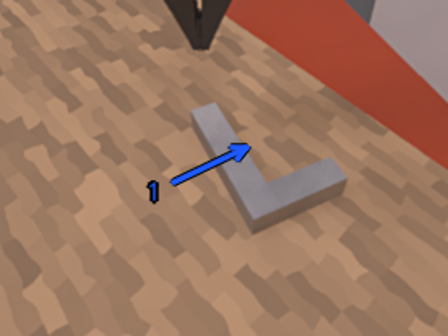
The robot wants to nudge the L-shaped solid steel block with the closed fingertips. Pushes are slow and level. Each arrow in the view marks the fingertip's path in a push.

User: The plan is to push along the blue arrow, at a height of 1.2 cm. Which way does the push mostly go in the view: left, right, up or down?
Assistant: right

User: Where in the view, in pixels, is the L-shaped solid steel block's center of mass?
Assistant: (256, 171)

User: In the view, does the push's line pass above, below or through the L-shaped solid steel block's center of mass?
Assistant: Above it

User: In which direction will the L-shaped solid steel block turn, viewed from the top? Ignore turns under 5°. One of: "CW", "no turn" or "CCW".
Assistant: CW
